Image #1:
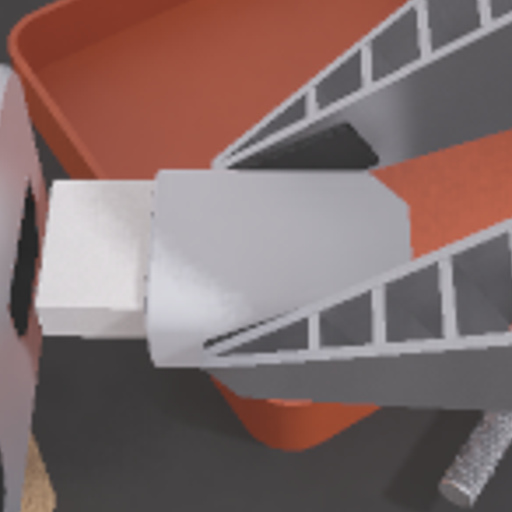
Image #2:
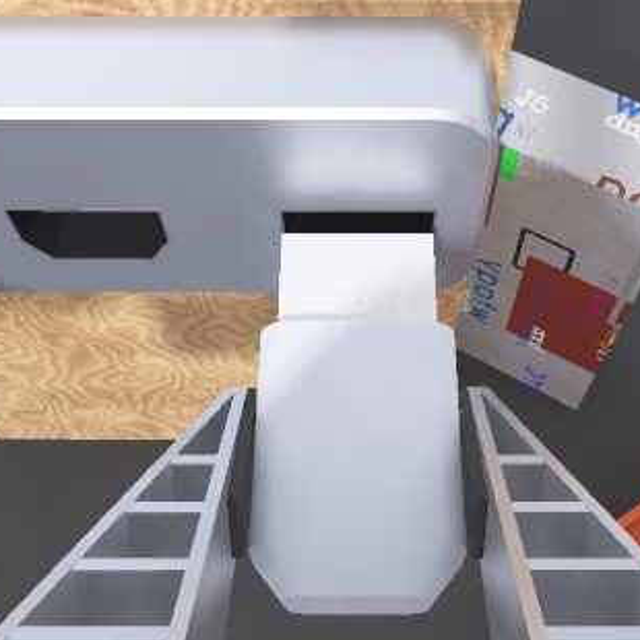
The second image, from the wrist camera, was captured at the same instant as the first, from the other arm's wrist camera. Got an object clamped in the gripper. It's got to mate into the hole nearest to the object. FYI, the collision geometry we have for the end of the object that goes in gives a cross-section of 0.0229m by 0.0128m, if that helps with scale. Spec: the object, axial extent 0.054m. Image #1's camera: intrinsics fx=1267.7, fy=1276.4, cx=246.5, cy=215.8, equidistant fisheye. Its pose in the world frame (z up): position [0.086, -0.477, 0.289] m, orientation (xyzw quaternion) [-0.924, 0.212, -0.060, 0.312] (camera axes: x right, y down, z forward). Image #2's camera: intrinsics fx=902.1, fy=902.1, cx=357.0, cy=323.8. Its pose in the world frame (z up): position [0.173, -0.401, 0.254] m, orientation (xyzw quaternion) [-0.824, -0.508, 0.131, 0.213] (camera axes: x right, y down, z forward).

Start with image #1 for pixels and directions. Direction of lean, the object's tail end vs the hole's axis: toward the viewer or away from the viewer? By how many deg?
0°

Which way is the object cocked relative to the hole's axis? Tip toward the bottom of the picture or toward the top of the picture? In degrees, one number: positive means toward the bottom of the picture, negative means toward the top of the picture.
0

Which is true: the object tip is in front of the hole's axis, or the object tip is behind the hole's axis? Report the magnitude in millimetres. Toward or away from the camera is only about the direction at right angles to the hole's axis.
0 mm

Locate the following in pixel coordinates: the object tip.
[49, 266]

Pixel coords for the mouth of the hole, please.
[25, 265]

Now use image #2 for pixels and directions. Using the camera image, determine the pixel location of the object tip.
[357, 255]

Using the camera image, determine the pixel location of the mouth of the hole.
[358, 236]

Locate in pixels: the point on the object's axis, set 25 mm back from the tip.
[357, 400]

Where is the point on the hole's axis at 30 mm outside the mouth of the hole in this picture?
[357, 408]

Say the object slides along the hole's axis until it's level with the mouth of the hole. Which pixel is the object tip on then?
[357, 235]

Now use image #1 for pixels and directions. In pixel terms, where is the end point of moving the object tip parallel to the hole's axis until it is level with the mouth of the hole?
[25, 265]
